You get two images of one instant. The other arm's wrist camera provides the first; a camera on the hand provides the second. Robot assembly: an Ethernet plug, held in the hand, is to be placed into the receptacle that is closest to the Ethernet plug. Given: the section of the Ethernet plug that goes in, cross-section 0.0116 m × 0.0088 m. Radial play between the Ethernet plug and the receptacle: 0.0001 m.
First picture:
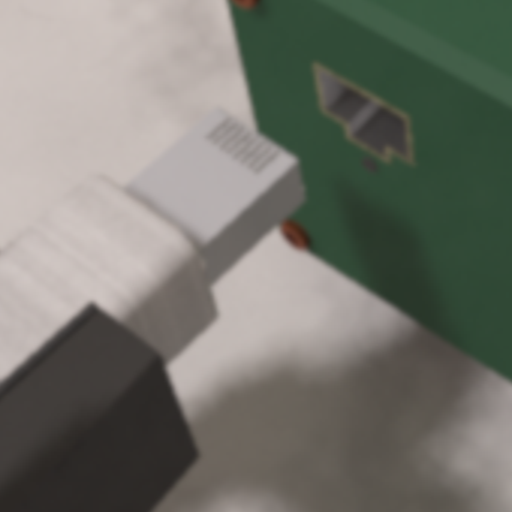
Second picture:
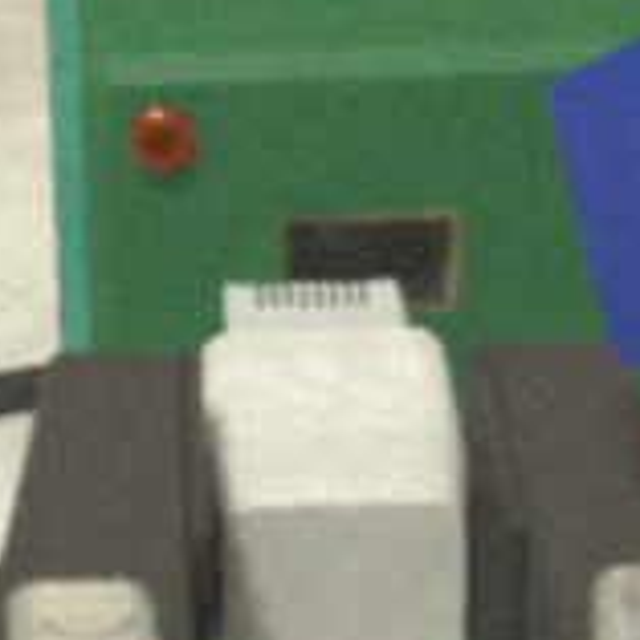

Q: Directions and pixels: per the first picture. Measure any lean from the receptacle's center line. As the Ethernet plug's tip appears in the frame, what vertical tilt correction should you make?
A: Tip tilted up
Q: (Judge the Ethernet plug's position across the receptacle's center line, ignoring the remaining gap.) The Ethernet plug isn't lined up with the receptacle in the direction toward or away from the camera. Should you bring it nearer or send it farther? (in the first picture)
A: Nearer
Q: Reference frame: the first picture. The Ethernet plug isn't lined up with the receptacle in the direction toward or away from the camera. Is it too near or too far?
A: Too far
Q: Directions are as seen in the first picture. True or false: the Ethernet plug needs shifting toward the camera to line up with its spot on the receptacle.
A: True
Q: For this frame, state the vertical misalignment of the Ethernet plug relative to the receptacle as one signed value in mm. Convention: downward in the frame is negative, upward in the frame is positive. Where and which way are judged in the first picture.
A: +4.5 mm
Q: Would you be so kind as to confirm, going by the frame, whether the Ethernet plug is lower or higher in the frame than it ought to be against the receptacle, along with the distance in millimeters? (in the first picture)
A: Higher, 4.5 mm
